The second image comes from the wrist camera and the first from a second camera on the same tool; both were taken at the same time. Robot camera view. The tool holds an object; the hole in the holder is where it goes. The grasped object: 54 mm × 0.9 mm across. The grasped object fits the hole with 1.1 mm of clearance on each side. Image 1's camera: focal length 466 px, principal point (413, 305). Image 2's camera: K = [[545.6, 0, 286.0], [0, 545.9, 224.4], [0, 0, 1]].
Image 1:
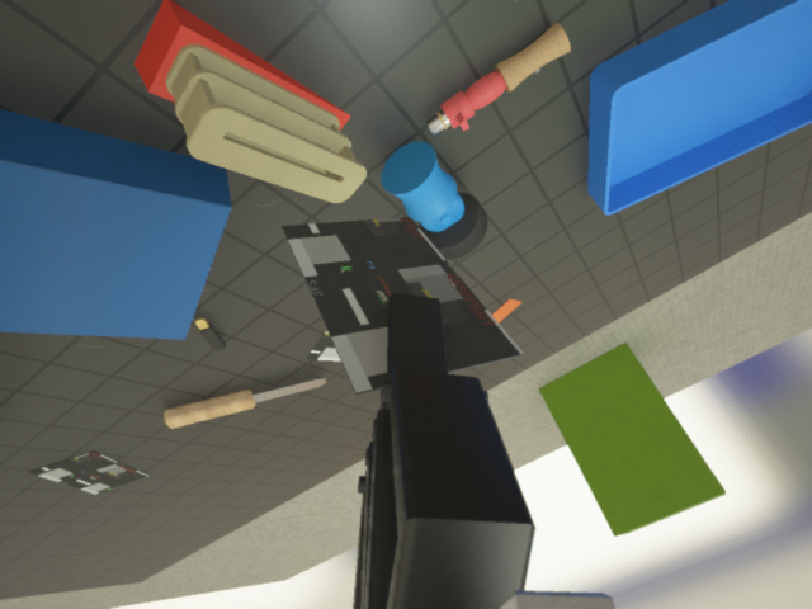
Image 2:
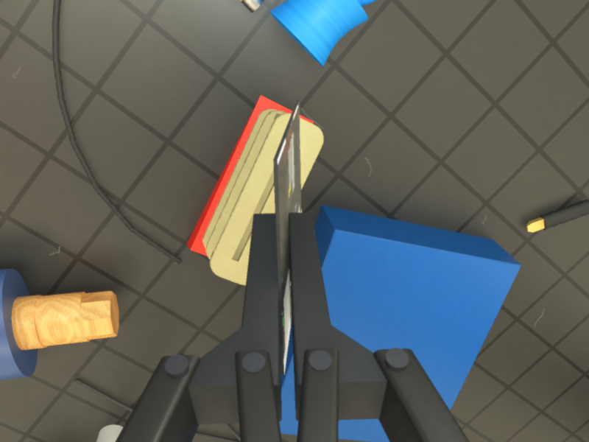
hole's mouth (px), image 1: (291, 160)
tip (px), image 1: (349, 221)
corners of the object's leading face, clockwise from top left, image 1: (285, 225), (406, 216), (406, 218), (285, 227)
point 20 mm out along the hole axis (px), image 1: (307, 196)
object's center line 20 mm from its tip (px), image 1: (366, 248)
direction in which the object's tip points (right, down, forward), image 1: [-0.41, -0.62, 0.67]
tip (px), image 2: (299, 172)
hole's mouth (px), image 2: (262, 201)
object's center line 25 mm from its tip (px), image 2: (295, 193)
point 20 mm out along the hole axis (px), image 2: (272, 212)
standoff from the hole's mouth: 27 mm
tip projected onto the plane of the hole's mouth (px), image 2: (283, 162)
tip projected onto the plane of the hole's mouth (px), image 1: (326, 175)
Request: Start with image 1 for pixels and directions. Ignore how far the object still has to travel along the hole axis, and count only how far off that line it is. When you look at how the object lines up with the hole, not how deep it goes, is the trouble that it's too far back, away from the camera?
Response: Yes
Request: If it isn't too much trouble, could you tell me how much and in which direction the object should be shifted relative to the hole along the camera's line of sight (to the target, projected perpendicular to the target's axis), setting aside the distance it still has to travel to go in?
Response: 16 mm toward the camera
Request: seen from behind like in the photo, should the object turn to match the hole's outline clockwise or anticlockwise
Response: clockwise
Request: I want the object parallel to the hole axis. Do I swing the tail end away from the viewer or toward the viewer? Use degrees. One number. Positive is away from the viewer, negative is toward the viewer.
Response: 19
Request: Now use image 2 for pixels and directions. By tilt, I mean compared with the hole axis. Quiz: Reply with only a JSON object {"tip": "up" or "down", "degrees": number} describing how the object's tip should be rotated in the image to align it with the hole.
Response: {"tip": "down", "degrees": 6}
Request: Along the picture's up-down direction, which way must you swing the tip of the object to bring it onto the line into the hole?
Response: Downward
